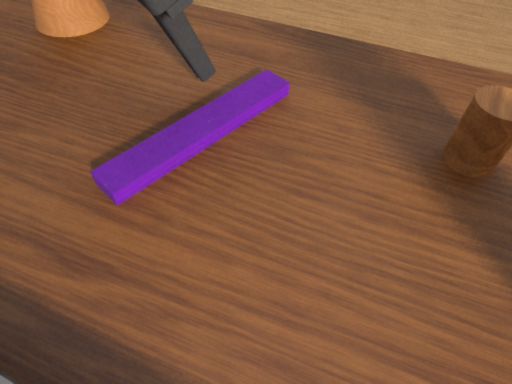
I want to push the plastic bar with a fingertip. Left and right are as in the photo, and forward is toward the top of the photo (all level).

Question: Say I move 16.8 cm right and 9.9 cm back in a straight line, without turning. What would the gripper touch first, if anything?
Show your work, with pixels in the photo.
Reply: Path of the gripper's tip: (206, 74) to (449, 166)
Height above the table: 1.3 cm to 1.3 cm
After 2.4 cm, a finger hits the plastic bar at (229, 90).
Answer: The plastic bar
